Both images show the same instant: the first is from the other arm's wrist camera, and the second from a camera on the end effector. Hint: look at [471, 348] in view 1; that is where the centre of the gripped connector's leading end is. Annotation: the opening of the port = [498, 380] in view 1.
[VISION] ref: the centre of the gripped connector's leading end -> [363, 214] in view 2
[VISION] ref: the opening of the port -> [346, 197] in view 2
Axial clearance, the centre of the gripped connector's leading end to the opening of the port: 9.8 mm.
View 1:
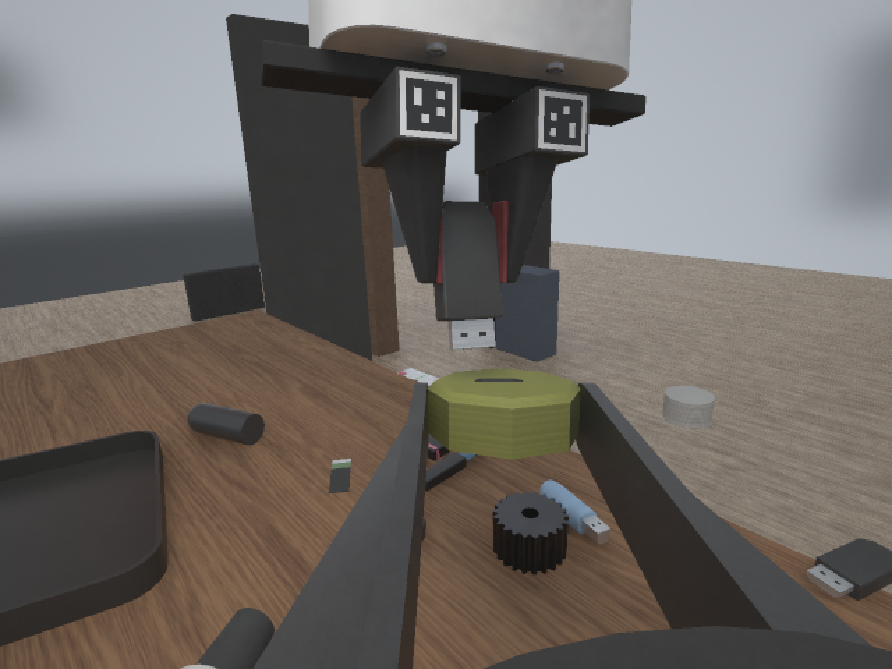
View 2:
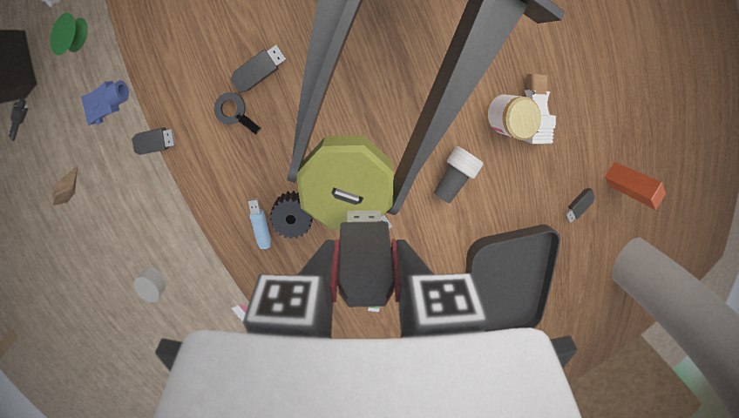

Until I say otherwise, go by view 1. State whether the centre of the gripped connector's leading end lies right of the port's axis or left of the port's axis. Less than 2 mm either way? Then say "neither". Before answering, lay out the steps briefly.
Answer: Tip at [471, 348], port at [498, 380]
Gap along the axis ≈ 9.8 mm
Pushed straight in, it lands at [471, 380]
Its miss has a component of 27.0 px left
Scale that way ≈ 3.25 px/mm
Offset = 27.0 / 3.25 = 8.3 mm
So: Left
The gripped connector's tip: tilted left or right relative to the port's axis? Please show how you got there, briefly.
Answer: Tip at [471, 348]
30 mm back along its center line: [464, 250]
If it were straight, that would be at [472, 249]
The difference has a component of 8.0 px left
At about 3.31 px/mm, that's 8.0 / 3.31 = 2.4 mm
Its rear end leans asin(2.4 / 30) = 5° that way, so its tip points right
So: Right
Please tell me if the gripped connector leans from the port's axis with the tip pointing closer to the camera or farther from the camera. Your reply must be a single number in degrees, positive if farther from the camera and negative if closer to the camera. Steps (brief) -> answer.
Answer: If it were straight, the gripped connector would be seen about 81° from end-on
It's seen about 88° from end-on
Its rear end leans 88 - 81 = 7° farther from the camera, so its tip points closer to the camera
So: -7
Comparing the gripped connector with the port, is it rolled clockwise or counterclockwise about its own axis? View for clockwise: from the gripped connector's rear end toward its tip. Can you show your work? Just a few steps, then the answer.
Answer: Across its tip, its midline runs from [450, 350] to [492, 347]
Matched to the port, that would run from [448, 350] to [494, 347]
So it's rolled about 22° counterclockwise
So: Counterclockwise
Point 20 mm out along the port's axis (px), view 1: [499, 315]
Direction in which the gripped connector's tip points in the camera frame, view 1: [0.07, 1.00, 0.00]
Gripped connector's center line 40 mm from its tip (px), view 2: [366, 291]
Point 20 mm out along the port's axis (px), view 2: [344, 221]
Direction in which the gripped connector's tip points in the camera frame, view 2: [-0.03, -0.65, 0.76]
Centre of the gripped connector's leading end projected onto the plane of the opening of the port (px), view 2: [363, 202]
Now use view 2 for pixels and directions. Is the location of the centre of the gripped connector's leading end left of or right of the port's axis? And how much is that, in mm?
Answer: Right, 7.9 mm
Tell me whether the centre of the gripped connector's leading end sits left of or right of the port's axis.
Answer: Right
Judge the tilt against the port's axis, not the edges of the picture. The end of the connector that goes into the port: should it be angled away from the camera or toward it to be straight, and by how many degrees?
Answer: Away from the camera, 8°
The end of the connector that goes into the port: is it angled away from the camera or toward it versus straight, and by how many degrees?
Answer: Toward the camera, 8°
